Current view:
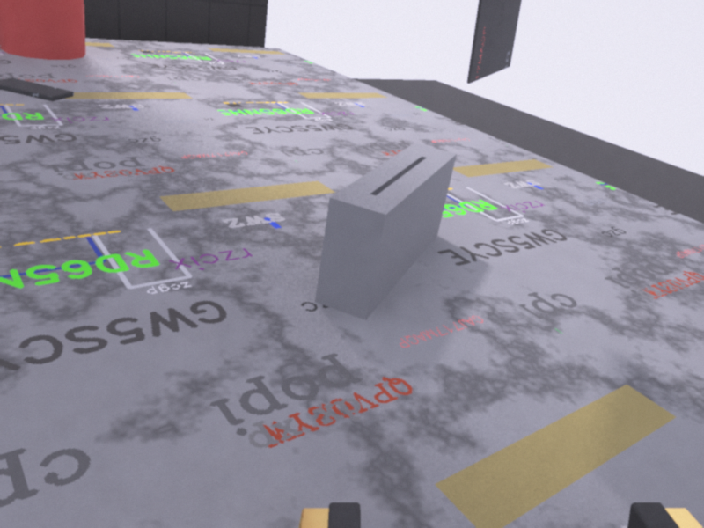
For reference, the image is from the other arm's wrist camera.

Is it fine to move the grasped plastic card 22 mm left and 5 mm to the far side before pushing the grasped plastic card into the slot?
Not yet. Tilt the grasped plastic card's top 5° right, pivoting on its bottom. Then make that move, and guide it straight in.
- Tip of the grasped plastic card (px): (490, 74)
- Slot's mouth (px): (401, 173)
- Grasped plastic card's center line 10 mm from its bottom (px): (496, 40)
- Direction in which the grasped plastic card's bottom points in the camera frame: [-0.07, 0.90, 0.43]
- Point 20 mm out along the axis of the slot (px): (412, 118)
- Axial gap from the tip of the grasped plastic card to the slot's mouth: 39 mm
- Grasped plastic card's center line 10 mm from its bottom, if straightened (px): (499, 41)
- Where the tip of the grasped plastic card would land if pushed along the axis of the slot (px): (462, 190)
